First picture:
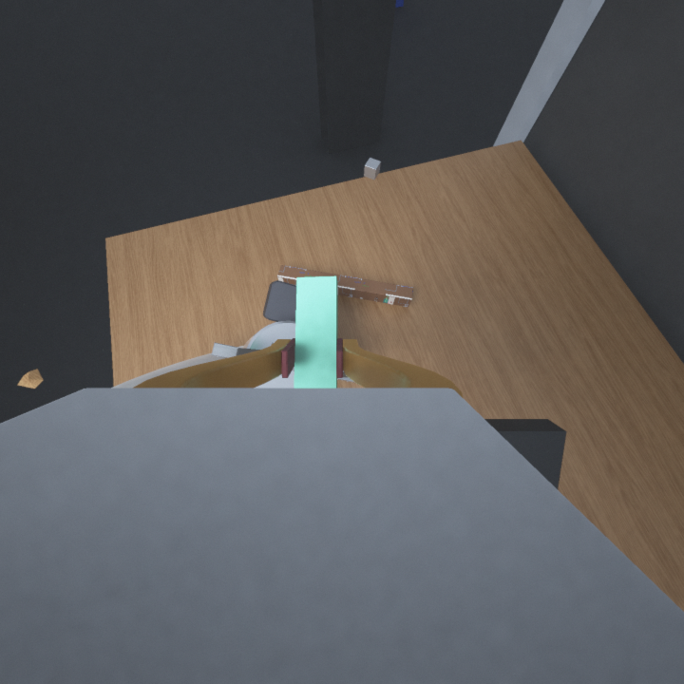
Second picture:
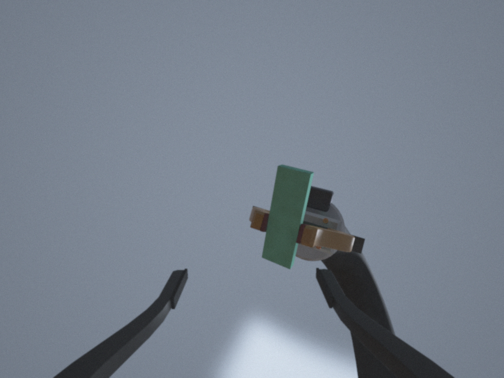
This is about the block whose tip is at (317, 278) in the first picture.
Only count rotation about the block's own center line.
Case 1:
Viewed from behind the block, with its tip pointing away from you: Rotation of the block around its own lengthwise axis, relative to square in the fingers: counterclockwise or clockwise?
counterclockwise
